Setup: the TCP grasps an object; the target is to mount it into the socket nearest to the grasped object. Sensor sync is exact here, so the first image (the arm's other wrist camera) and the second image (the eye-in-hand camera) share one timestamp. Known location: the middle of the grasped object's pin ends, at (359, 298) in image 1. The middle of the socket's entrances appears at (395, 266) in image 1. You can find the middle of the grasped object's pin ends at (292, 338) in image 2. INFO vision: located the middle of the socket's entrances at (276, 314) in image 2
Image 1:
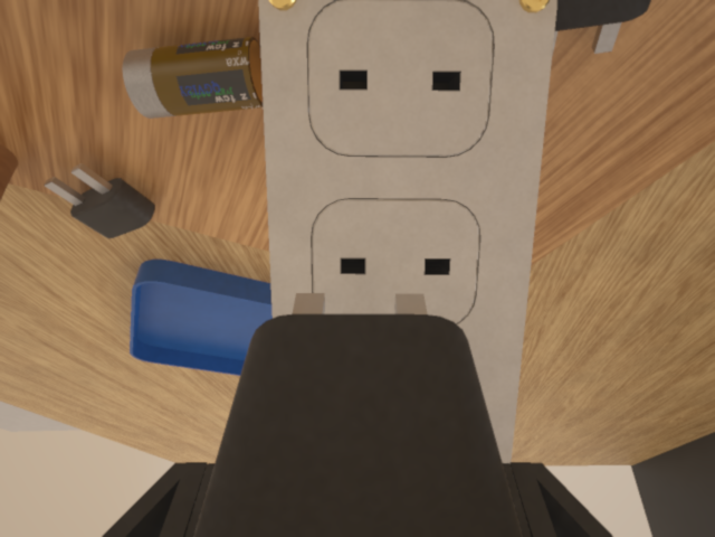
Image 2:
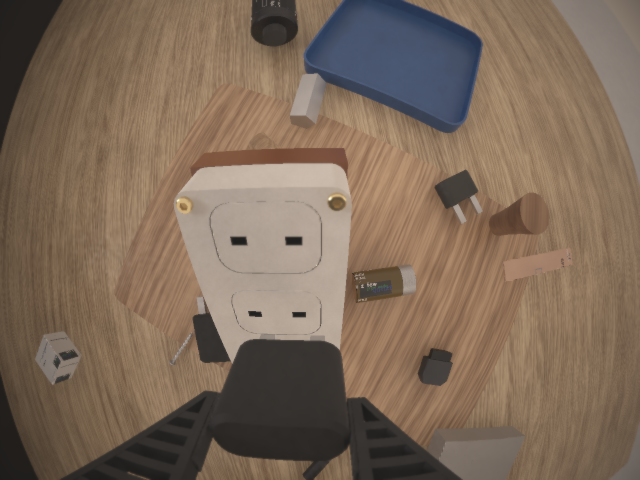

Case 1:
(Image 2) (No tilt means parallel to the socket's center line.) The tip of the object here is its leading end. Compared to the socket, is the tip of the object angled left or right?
Right.

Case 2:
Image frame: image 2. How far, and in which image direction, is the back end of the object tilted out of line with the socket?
3° to the left

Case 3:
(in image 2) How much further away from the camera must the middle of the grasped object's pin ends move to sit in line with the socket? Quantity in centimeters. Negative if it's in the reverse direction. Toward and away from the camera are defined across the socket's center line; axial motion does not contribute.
0.5

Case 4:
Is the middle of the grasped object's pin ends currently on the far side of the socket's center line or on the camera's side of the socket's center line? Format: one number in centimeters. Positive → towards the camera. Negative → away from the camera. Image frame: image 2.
0.5

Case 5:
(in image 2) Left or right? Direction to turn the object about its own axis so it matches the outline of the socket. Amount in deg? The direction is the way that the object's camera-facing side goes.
0°

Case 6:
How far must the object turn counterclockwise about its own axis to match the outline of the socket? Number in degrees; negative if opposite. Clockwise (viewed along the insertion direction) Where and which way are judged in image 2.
0

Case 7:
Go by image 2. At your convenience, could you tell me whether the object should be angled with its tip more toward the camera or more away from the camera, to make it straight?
Toward

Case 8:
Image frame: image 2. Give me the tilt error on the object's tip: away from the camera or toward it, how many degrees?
Away from the camera, 21°

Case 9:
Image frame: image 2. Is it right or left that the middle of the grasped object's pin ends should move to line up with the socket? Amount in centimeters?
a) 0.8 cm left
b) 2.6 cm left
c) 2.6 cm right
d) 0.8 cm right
a

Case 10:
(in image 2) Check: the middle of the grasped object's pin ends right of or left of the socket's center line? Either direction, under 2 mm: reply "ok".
right

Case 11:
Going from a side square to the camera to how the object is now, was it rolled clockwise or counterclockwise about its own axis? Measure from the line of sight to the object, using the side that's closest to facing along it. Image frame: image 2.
counterclockwise

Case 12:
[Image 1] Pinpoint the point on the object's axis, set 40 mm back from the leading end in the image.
(359, 468)

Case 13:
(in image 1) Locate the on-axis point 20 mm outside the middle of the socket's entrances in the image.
(401, 288)

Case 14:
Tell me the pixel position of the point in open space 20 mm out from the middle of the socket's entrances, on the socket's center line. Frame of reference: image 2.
(273, 348)

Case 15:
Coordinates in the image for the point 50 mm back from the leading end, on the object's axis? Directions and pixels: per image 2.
(280, 425)

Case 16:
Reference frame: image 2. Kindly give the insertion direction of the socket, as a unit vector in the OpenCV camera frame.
[-0.01, -0.59, 0.81]

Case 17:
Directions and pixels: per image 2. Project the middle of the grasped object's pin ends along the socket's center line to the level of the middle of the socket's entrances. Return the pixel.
(294, 310)

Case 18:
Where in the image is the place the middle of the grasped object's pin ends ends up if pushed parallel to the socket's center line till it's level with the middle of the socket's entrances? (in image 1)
(360, 279)

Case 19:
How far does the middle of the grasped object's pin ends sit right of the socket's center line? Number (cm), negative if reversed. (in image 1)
-0.9

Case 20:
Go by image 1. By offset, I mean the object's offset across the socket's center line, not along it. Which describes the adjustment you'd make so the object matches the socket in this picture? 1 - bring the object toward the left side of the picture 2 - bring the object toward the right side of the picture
2
